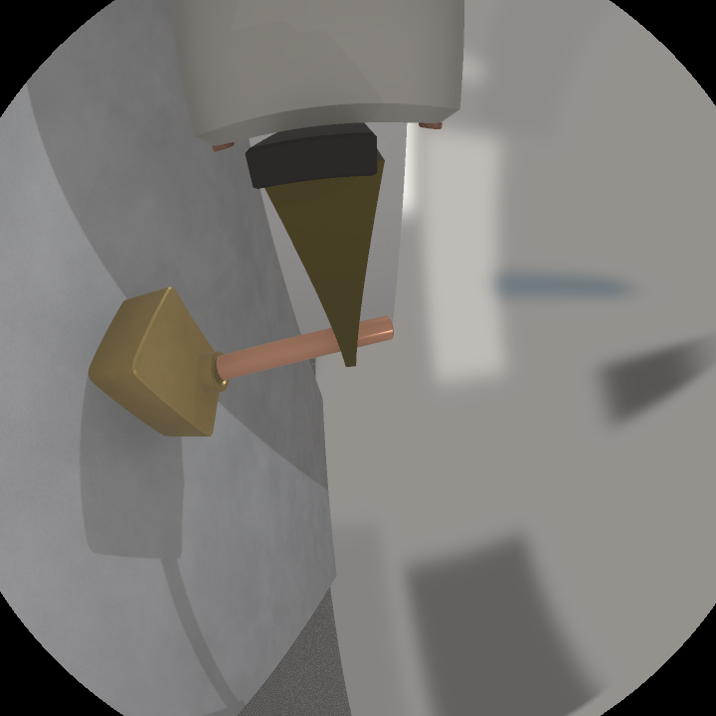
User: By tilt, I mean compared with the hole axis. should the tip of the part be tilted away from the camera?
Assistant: yes
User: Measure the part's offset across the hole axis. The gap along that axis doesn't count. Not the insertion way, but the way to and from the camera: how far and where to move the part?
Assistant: 4.0 mm farther from the camera
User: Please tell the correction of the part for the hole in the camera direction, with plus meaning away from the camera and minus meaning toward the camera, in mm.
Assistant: +4.0 mm
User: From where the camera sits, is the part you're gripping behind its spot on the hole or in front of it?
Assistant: In front
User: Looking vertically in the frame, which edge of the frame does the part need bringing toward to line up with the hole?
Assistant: The bottom edge
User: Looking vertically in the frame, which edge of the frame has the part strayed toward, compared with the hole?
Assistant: The top edge
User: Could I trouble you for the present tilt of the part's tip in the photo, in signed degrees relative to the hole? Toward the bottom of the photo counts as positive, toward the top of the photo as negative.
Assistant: +8°
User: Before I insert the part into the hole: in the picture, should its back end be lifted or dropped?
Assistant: Dropped
